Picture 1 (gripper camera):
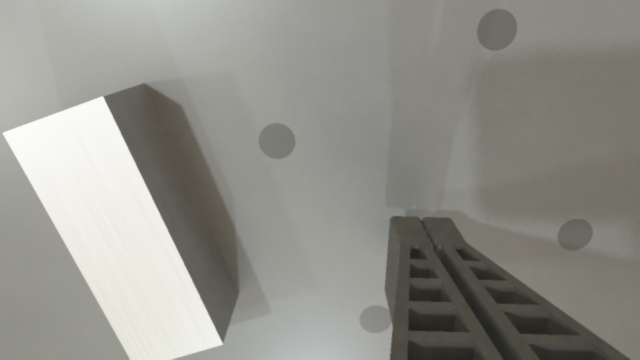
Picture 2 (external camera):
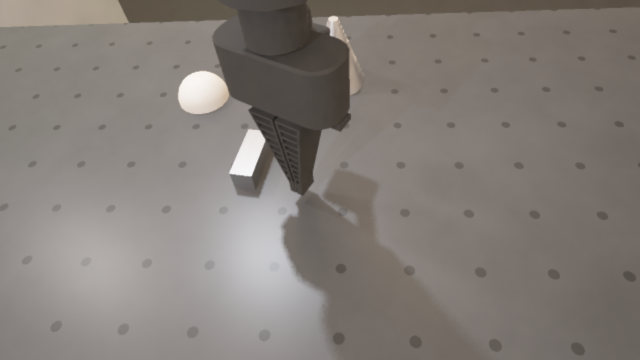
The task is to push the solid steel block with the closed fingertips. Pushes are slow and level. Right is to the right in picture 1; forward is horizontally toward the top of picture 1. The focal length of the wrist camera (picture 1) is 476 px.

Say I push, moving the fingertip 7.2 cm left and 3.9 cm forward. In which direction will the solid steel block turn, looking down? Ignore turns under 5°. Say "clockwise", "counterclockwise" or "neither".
counterclockwise

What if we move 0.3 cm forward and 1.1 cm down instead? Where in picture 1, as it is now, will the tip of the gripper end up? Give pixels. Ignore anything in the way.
(410, 224)

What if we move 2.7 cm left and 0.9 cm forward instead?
(299, 218)
